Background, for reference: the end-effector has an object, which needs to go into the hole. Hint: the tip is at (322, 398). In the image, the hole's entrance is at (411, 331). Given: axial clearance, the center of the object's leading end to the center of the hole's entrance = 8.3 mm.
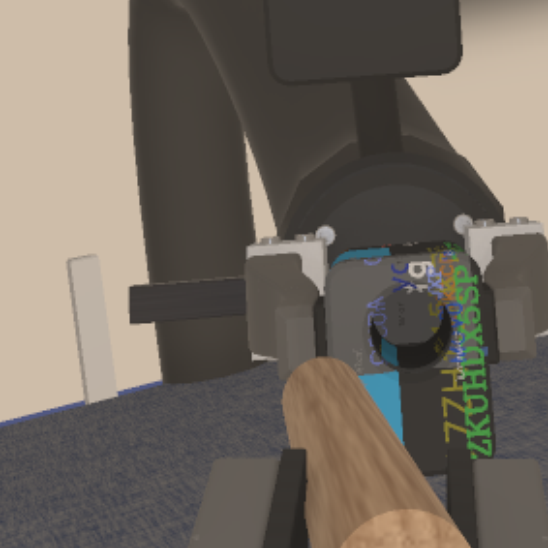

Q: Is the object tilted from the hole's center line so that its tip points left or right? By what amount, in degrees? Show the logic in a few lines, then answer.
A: Tip at (322, 398)
50 mm back along its center line: (361, 492)
If it were straight, that would be at (293, 501)
The difference has a component of 67.2 px right
At about 10.2 px/mm, that's 67.2 / 10.2 = 6.6 mm
Its tail end leans asin(6.6 / 50) = 8° that way, so its tip points left
Answer: Left, 8°

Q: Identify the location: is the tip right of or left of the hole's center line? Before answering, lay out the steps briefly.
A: Tip at (322, 398), hole at (411, 331)
Gap along the axis ≈ 8.3 mm
Pushed straight in, it lands at (325, 387)
Its miss has a component of 85.7 px left
Scale that way ≈ 6.55 px/mm
Offset = 85.7 / 6.55 = 13.1 mm
Answer: Left

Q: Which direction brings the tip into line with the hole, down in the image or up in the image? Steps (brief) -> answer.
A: Tip at (322, 398), hole at (411, 331)
Gap along the axis ≈ 8.3 mm
Pushed straight in, it lands at (325, 387)
Its miss has a component of 54.8 px down in the image
Scale that way ≈ 6.84 px/mm
Offset = 54.8 / 6.84 = 8.0 mm
Answer: Up

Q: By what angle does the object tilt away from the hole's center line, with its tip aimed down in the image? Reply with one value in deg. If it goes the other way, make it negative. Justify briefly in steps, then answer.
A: Tip at (322, 398)
50 mm back along its center line: (361, 492)
If it were straight, that would be at (293, 501)
The difference has a component of 7.5 px up in the image
At about 10.86 px/mm, that's 7.5 / 10.86 = 0.7 mm
Its tail end leans asin(0.7 / 50) = 1° that way, so its tip points down in the image
Answer: 1

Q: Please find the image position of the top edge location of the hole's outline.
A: (411, 288)

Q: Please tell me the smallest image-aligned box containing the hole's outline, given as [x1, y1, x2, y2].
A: [370, 288, 453, 375]

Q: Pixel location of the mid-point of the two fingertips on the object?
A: (377, 498)

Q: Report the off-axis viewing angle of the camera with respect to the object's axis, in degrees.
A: 11°

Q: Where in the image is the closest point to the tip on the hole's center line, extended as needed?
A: (413, 339)
